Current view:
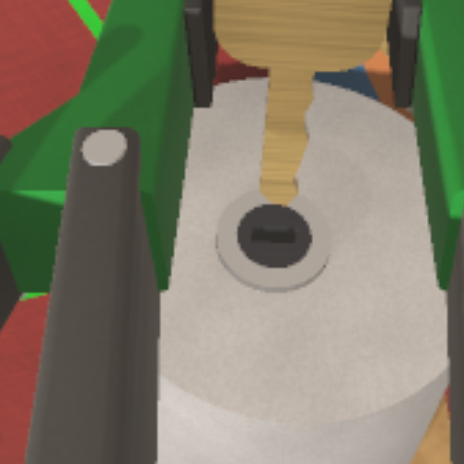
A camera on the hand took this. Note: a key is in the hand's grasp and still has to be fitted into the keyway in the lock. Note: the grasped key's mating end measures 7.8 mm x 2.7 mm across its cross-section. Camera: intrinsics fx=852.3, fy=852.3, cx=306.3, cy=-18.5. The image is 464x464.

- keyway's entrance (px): (274, 235)
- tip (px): (280, 198)
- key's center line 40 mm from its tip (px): (300, 14)
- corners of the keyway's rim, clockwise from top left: (252, 226), (296, 228), (296, 243), (251, 241)
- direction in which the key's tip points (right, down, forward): [-0.09, 0.83, 0.55]
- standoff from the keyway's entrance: 10.7 mm
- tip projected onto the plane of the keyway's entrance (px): (274, 235)
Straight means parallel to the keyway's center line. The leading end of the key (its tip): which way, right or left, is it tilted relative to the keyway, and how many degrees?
Right, 3°
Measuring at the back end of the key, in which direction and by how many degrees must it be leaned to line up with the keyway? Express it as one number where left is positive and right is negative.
-3°
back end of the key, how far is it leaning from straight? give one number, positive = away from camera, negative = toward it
+4°
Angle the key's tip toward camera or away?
away
